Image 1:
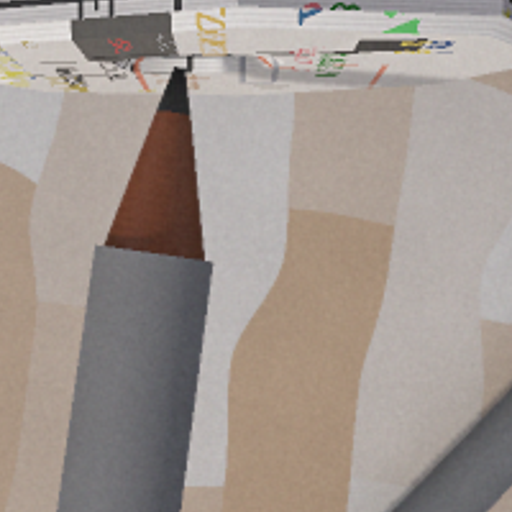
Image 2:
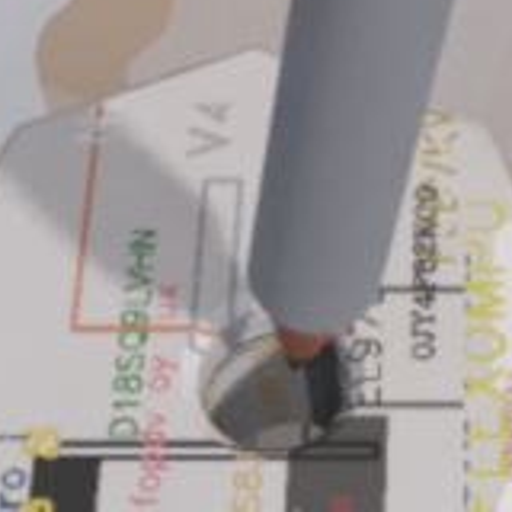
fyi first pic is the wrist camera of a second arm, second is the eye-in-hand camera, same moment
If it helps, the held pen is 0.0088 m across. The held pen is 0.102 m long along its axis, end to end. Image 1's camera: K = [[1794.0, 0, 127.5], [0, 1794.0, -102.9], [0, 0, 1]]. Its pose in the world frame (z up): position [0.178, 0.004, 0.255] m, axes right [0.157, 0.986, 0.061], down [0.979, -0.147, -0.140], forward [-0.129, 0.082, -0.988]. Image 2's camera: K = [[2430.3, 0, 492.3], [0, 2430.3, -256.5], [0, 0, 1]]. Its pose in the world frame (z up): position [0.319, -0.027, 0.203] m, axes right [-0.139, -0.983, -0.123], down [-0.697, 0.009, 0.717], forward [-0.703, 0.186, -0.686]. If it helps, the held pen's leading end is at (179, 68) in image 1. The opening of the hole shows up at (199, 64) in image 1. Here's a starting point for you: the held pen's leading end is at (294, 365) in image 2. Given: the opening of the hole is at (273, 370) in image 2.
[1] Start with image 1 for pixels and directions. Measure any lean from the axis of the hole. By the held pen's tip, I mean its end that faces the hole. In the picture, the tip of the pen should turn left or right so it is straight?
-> left
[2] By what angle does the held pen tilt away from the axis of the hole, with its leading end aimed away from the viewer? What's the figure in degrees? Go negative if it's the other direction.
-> 0
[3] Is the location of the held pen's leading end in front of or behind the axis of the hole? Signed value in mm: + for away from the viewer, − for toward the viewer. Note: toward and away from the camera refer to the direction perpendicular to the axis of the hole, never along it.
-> 0
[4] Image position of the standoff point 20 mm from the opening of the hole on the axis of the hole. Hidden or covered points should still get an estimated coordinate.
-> (205, 340)
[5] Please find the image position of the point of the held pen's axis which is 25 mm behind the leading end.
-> (132, 411)
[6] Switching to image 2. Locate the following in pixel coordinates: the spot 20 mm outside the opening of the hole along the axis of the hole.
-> (250, 226)
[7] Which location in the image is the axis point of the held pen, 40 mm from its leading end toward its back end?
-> (361, 49)
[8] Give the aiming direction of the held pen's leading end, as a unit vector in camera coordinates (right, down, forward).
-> [-0.15, 0.64, 0.76]
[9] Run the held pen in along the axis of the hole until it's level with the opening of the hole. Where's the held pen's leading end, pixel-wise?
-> (294, 366)
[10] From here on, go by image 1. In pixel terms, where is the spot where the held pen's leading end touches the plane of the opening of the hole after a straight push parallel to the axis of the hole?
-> (179, 65)
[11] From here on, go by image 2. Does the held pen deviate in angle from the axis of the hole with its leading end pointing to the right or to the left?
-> left
